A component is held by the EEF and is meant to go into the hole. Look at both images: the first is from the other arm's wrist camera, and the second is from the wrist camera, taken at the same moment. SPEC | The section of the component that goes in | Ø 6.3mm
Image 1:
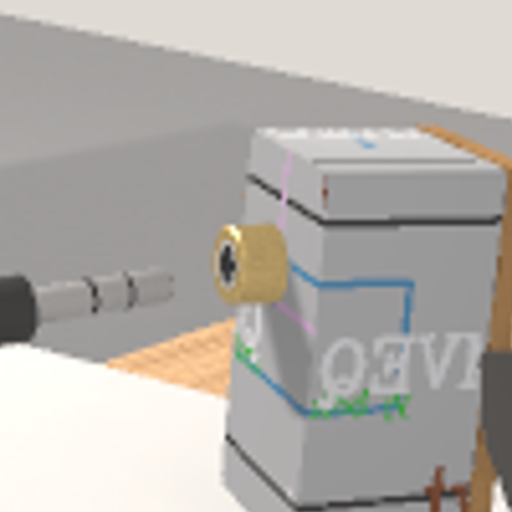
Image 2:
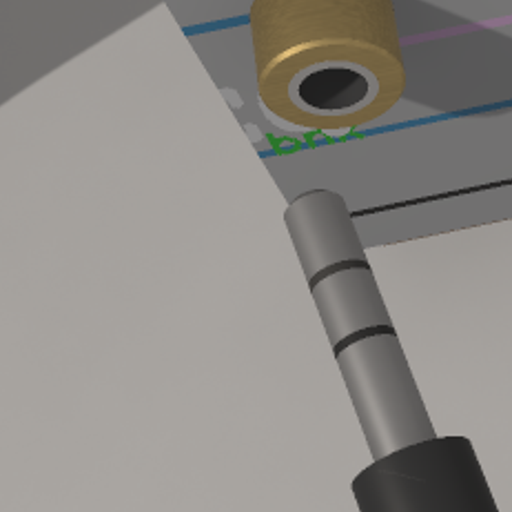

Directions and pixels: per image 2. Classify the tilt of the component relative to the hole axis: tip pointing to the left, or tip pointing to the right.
Left

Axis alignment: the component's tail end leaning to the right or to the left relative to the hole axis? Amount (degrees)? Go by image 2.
11 degrees right

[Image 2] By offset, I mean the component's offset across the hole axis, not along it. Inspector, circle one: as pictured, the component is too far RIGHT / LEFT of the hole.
Left

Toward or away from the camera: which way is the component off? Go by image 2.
Away from the camera
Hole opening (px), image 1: (227, 264)
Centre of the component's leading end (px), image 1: (168, 284)
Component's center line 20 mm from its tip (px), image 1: (73, 300)
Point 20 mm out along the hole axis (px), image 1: (124, 268)
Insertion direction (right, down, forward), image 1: [0.93, 0.01, 0.37]
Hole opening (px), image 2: (333, 89)
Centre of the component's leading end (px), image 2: (311, 202)
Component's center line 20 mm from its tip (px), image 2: (376, 373)
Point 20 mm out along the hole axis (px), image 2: (360, 263)
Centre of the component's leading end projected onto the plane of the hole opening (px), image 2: (300, 125)
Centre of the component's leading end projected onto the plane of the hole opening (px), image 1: (215, 282)
